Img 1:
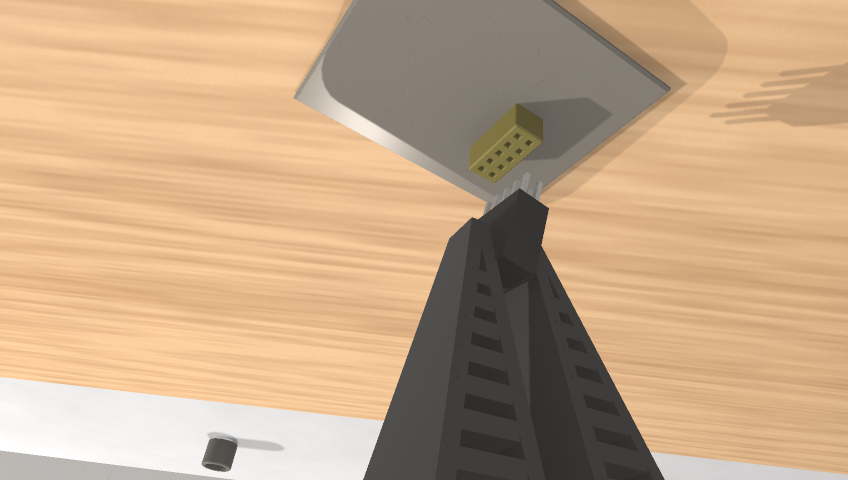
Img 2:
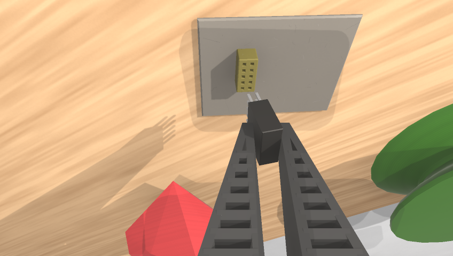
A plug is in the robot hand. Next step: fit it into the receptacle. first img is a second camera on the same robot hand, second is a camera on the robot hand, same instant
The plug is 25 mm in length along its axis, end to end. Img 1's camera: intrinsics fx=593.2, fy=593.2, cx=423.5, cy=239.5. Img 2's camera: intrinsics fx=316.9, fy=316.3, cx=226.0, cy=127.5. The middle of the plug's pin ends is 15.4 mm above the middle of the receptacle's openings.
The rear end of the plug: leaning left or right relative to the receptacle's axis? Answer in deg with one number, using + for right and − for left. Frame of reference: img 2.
9
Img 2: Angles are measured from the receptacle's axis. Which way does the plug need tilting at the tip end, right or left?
Right
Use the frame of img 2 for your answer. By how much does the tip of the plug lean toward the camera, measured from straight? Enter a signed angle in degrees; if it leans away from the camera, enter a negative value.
-4°
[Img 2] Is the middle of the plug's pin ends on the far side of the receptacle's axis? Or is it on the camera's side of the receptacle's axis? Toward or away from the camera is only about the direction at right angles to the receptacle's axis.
Far side
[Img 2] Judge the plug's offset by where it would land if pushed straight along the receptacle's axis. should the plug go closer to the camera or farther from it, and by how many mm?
closer to the camera, 4 mm
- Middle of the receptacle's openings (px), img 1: [504, 156]
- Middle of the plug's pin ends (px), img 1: [513, 193]
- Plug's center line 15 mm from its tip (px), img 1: [500, 244]
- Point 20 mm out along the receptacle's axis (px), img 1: [502, 218]
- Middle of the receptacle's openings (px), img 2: [247, 76]
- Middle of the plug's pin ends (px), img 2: [251, 107]
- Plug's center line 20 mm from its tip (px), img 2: [266, 139]
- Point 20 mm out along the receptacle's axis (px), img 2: [253, 108]
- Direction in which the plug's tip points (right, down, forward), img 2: [-0.23, -0.67, 0.71]
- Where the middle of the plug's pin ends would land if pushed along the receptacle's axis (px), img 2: [247, 83]
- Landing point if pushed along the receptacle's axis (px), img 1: [514, 146]
